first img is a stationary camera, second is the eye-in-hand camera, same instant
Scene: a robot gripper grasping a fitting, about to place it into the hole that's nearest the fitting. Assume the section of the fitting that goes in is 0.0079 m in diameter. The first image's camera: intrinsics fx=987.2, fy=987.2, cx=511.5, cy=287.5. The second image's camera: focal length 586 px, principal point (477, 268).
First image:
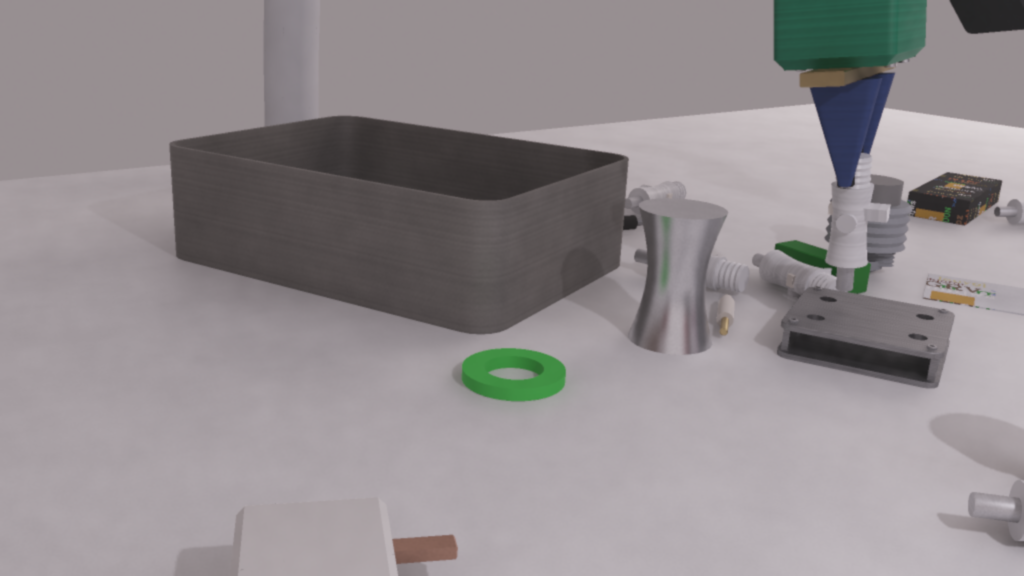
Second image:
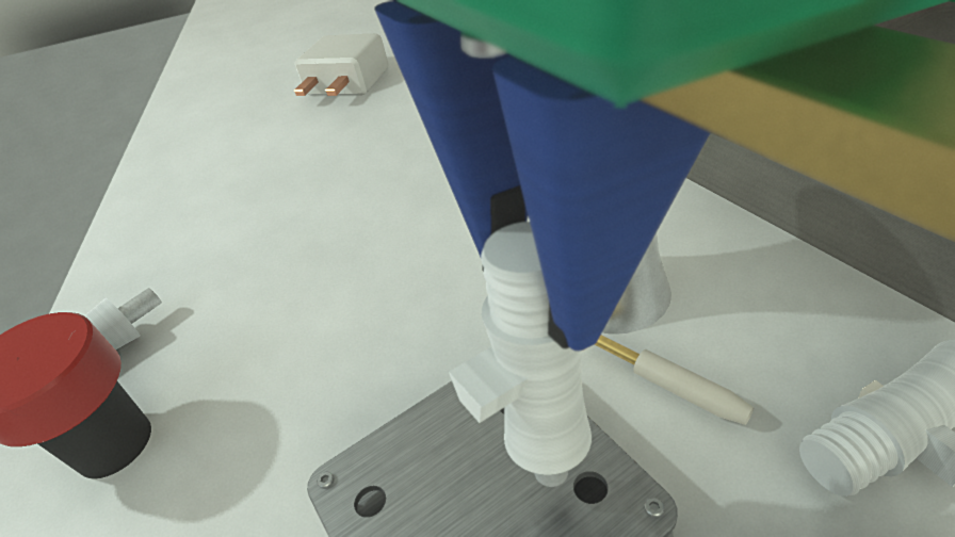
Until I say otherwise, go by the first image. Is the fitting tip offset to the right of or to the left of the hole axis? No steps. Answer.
Right
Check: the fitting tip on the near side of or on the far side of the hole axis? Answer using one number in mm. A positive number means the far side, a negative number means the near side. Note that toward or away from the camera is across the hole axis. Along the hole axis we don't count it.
-6.1
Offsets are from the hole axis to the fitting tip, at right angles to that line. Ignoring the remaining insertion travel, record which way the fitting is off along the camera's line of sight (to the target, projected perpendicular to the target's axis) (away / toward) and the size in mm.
Toward, 6.1 mm
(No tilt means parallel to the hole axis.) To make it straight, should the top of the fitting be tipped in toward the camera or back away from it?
It should be tipped 3 degrees back away from the camera.
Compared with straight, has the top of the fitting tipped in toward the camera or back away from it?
It has tipped 3 degrees in toward the camera.
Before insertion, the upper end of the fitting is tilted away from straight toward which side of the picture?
Left
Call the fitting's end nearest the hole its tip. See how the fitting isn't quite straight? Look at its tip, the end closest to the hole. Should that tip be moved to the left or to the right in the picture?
Left
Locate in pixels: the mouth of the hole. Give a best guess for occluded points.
(828, 299)
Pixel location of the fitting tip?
(844, 288)
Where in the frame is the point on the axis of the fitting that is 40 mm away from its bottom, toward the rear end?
(850, 209)
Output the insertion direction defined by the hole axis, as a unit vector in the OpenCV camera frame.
[-0.05, 0.95, 0.31]
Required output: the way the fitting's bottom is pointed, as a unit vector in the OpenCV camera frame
[0.04, 0.94, 0.34]
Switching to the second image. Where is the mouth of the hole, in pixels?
(590, 487)
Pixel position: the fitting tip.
(551, 472)
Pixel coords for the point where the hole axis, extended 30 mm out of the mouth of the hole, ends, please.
(586, 418)
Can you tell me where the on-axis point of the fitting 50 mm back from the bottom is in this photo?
(534, 315)
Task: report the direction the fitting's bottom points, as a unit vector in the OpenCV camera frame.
[0.14, 0.79, 0.60]
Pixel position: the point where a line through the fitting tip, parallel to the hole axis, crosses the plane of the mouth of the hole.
(553, 489)
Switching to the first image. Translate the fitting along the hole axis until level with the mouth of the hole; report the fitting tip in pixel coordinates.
(841, 304)
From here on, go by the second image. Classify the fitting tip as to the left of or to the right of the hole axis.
Left
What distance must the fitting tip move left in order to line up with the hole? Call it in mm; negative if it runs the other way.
-8.9
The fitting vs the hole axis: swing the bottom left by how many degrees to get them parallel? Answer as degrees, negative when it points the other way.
-1
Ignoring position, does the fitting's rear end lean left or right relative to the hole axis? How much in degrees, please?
Right, 1 degree
